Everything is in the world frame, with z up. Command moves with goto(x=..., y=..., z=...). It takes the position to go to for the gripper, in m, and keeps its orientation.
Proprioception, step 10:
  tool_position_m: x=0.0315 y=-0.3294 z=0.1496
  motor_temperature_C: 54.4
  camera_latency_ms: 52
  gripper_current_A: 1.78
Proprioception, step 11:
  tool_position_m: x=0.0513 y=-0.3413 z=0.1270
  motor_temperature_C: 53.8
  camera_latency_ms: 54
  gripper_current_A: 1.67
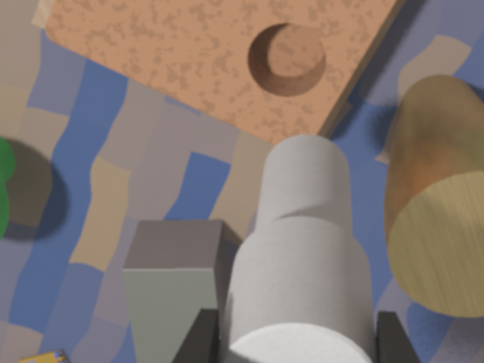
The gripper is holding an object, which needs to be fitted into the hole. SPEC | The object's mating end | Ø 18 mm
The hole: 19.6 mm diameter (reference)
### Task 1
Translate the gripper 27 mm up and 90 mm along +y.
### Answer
goto(x=0.0513, y=-0.2513, z=0.1540)
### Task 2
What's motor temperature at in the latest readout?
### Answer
53.8 C
